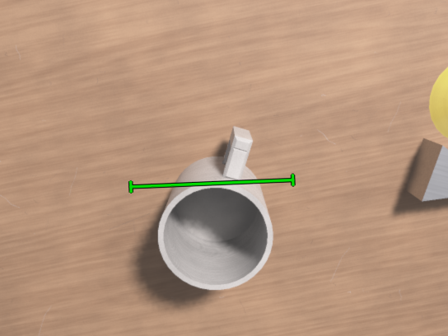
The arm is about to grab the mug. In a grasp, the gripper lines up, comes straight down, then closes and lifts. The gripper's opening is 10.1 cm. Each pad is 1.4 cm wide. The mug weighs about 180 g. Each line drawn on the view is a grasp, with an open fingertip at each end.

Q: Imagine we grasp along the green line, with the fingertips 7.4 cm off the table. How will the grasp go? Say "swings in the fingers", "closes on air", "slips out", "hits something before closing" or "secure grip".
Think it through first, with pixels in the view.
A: Open fingertips: (130, 186) and (292, 179)
Way in: clear.
The fingers overlap it by 0.3 cm from their tips.
They meet a corner or a slope.
That's too steep for friction to hold.
Answer: slips out
